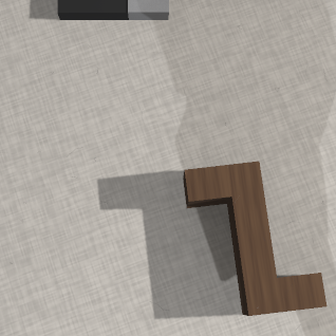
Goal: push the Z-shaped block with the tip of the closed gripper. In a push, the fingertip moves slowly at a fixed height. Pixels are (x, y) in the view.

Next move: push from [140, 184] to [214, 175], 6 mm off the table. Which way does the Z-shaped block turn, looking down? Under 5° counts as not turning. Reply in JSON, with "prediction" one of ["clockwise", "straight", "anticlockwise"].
{"prediction": "clockwise"}
